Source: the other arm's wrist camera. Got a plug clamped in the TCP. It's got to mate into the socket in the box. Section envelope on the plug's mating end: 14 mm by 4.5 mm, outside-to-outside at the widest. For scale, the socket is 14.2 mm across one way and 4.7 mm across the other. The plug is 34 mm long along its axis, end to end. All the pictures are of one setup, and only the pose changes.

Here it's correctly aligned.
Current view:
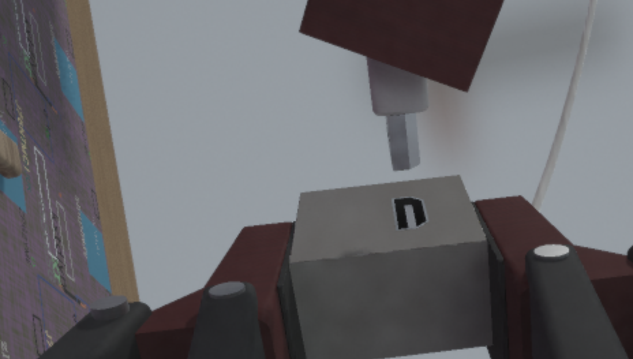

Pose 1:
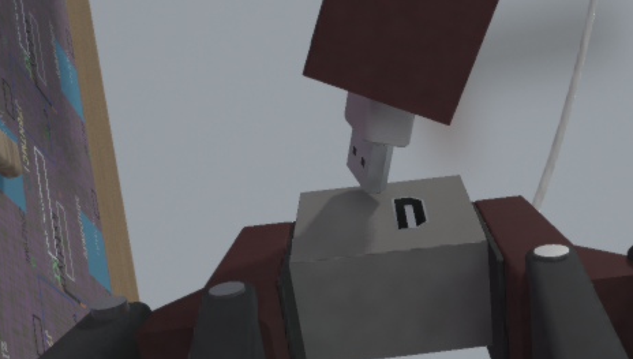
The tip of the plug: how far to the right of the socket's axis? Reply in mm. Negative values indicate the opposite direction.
-7

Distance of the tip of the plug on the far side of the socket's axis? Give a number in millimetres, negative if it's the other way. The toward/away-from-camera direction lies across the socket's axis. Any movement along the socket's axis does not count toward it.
13

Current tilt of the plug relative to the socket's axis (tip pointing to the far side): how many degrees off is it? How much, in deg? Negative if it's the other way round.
0

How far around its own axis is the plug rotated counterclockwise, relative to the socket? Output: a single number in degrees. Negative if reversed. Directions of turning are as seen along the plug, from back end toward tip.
13
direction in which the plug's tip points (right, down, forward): [-0.20, 0.88, 0.43]
